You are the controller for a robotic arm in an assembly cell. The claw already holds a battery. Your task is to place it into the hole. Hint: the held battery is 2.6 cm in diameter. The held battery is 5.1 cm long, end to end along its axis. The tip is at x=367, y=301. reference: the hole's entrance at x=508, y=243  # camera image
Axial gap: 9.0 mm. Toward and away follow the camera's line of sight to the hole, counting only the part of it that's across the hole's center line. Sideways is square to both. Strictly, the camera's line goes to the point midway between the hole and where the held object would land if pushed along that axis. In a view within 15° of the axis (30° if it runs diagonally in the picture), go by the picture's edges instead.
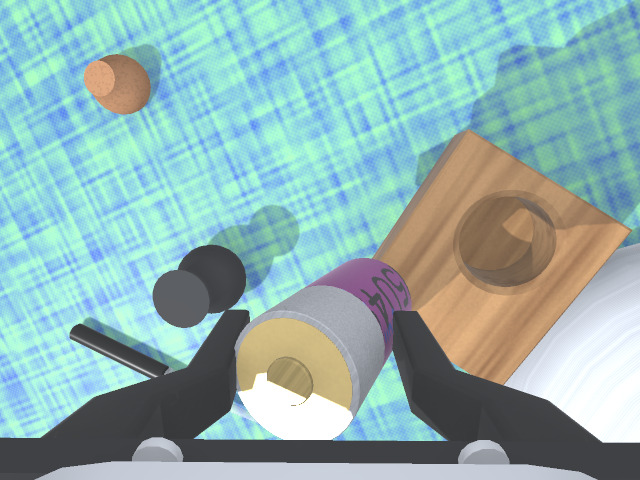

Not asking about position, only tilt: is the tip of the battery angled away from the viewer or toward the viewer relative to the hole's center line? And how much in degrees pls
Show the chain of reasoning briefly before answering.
Tip at x=367, y=301
50 mm back along its center line: x=291, y=379
If it were straight, that would be at x=351, y=391
The difference has a component of 28.4 px toward the viewer
At about 5.38 px/mm, that's 28.4 / 5.38 = 5.3 mm
Its rear end leans asin(5.3 / 50) = 6° that way, so its tip points away from the viewer
=> away, 6°
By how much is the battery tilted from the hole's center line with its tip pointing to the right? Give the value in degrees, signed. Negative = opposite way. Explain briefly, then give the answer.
Tip at x=367, y=301
50 mm back along its center line: x=291, y=379
If it were straight, that would be at x=351, y=391
The difference has a component of 52.5 px to the left
At about 5.29 px/mm, that's 52.5 / 5.29 = 9.9 mm
Its rear end leans asin(9.9 / 50) = 11° that way, so its tip points to the right
=> 11
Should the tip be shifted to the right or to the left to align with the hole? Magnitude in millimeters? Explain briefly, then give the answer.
Tip at x=367, y=301, hole at x=508, y=243
Gap along the axis ≈ 9.0 mm
Pushed straight in, it lands at x=368, y=292
Its miss has a component of 147.7 px to the left
Scale that way ≈ 3.42 px/mm
Offset = 147.7 / 3.42 = 43.2 mm
=> right, 43.2 mm
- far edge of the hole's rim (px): x=525, y=285
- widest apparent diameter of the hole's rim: 100 px
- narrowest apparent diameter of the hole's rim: 91 px
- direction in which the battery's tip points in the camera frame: [0.38, -0.15, 0.91]
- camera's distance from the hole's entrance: 13.4 cm
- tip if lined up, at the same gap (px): x=517, y=250
